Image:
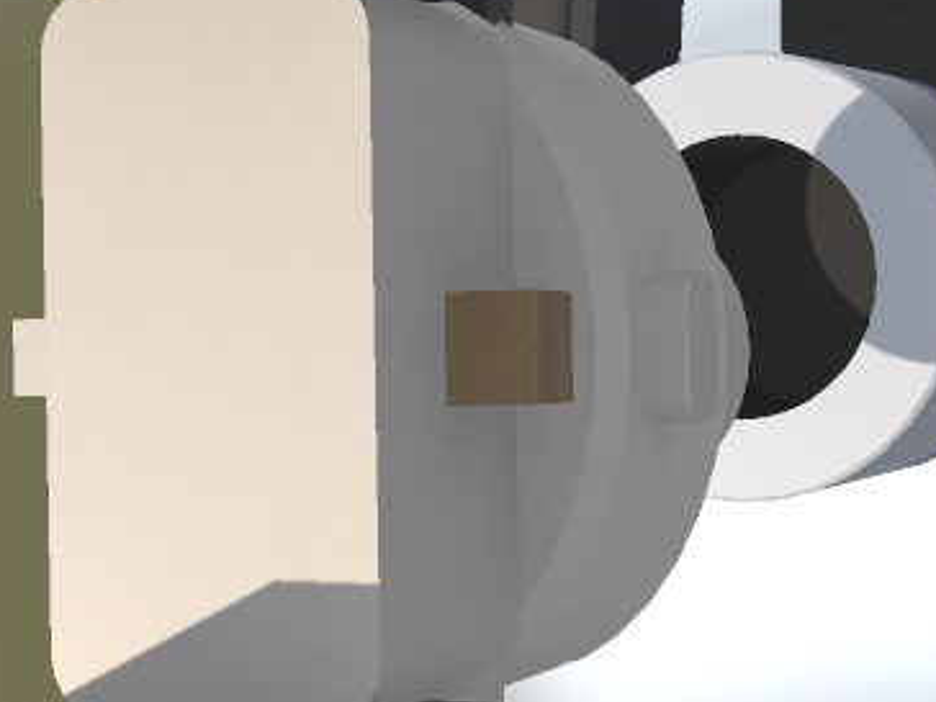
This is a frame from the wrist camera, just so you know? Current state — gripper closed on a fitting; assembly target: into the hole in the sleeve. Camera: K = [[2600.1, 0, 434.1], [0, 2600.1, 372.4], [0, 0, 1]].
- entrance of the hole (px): [738, 277]
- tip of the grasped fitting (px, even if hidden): [602, 351]
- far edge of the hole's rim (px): [607, 285]
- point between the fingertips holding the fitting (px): [318, 352]
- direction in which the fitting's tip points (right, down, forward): [0.37, -0.01, 0.93]
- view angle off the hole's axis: 20°
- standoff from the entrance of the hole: 0.0275 m
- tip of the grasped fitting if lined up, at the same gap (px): [601, 280]
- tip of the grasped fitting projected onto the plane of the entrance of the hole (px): [739, 339]
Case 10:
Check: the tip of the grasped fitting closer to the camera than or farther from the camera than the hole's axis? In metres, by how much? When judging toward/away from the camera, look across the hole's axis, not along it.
0.0002 m farther
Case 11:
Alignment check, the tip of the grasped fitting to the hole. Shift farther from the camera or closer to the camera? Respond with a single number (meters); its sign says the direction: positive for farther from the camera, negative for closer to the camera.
-0.0002
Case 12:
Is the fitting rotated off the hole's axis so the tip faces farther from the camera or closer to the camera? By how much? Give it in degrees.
5° farther
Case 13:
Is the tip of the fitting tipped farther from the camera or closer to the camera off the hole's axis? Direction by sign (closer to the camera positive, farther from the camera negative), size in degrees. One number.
-5
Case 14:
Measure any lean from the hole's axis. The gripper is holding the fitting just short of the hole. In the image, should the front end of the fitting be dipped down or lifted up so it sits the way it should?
up
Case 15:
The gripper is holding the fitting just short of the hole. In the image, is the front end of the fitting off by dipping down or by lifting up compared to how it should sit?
down
